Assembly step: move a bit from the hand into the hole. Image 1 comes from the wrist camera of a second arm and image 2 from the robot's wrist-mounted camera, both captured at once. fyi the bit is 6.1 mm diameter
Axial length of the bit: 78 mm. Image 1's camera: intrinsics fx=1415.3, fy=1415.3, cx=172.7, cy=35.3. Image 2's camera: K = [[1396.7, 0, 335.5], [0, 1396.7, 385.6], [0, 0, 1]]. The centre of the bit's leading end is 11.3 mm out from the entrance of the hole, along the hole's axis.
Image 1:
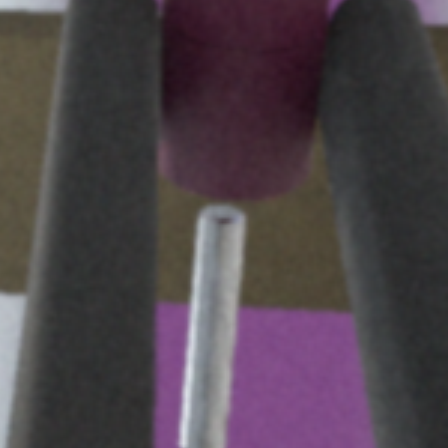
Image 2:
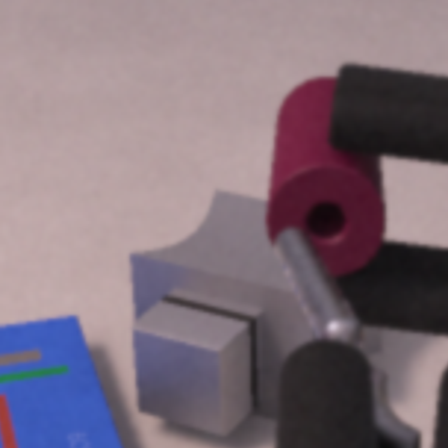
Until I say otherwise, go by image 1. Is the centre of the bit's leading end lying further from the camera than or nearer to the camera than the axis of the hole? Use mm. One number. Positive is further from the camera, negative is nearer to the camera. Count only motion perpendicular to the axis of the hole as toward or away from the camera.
5.5
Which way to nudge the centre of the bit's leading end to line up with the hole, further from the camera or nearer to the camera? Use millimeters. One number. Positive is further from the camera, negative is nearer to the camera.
-5.5
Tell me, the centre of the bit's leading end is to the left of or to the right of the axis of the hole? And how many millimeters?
0.5 mm left
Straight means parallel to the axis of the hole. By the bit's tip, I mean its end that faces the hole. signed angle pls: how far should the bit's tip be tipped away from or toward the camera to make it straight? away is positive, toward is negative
-13°
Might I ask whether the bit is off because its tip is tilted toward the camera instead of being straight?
No
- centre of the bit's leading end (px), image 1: x=222, y=211
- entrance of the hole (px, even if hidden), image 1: x=231, y=160
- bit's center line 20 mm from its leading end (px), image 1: x=211, y=348
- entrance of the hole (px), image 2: x=326, y=222
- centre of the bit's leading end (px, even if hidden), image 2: x=292, y=244
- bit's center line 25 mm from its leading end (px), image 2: x=327, y=309
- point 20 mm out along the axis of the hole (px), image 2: x=325, y=270
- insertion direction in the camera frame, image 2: [0.00, -0.47, 0.88]
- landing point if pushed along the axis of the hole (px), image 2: x=293, y=218
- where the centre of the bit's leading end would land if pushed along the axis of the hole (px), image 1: x=229, y=139
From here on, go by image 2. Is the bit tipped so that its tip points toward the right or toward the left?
Its tip points toward the left.
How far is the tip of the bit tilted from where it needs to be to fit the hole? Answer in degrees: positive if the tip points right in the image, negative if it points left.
-13°
